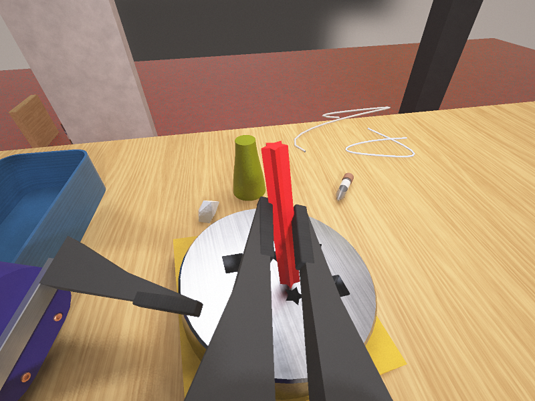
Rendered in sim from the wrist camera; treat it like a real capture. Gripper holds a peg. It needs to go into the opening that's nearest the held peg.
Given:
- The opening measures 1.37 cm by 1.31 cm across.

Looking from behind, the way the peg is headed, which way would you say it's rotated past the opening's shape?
Clockwise.

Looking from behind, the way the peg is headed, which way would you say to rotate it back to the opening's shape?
Counterclockwise.

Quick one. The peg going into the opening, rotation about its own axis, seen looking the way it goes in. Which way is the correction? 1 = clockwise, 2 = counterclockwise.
2

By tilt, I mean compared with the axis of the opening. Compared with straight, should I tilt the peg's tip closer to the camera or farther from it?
Farther from the camera.

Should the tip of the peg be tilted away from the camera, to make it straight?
Yes

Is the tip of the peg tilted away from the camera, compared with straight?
No

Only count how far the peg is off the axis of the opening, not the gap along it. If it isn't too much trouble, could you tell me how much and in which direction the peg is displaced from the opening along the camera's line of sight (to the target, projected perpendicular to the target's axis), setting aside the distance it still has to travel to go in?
6.3 mm away from the camera

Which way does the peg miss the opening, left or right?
left

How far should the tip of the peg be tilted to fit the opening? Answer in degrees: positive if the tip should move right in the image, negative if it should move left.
-16°

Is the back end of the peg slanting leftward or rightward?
It slants leftward.
